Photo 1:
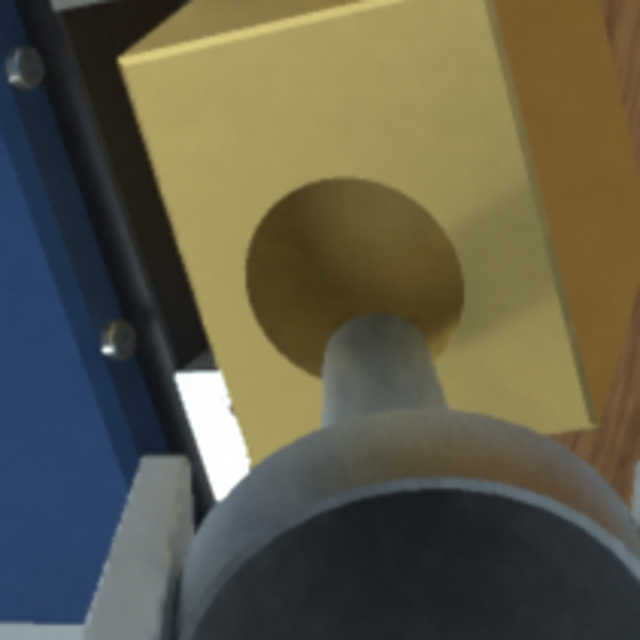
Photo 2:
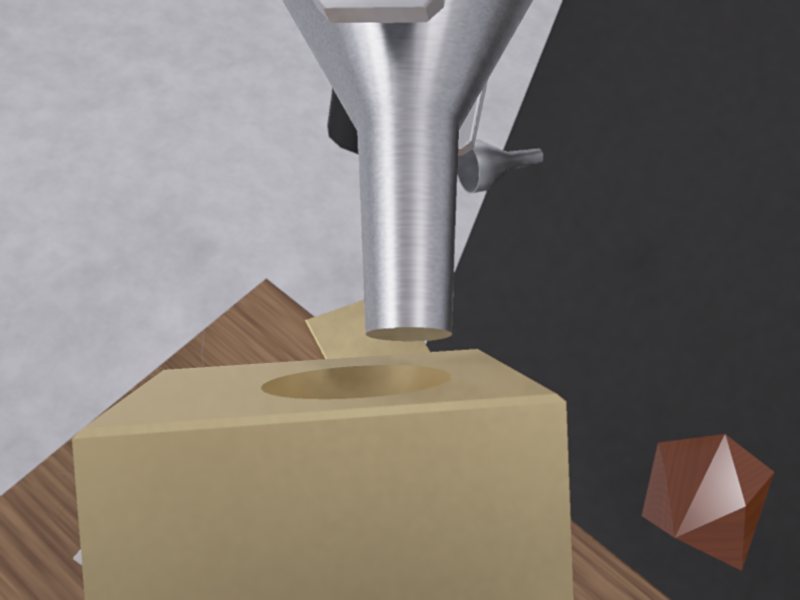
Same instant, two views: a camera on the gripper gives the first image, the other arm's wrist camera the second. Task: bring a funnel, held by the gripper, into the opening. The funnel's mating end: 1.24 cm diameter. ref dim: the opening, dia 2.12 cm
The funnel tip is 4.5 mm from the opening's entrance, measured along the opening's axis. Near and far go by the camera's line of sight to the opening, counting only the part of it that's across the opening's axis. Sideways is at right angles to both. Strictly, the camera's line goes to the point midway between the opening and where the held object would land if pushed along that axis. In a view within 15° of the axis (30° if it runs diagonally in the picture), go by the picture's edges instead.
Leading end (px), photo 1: (377, 361)
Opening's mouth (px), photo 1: (353, 285)
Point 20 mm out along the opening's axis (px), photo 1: (298, 370)
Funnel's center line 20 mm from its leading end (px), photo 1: (391, 460)
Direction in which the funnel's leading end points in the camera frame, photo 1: [-0.05, -0.45, 0.89]
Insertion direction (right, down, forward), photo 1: [0.23, -0.43, 0.87]
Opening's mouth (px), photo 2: (356, 380)
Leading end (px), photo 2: (408, 334)
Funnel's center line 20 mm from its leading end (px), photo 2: (408, 170)
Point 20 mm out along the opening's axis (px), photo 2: (346, 200)
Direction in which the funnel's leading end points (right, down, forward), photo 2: [0.00, 0.98, -0.21]
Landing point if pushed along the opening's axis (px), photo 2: (410, 373)
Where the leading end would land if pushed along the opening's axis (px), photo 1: (387, 342)

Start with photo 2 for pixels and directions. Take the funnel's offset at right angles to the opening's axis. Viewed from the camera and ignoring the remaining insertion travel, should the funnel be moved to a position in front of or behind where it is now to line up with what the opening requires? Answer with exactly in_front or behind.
in_front

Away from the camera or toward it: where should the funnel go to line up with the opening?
Toward it

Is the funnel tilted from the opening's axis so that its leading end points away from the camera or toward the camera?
Toward

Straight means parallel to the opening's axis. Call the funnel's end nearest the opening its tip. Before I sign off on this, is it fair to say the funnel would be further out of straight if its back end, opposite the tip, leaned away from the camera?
Yes

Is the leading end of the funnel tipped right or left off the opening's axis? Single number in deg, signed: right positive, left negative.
-3
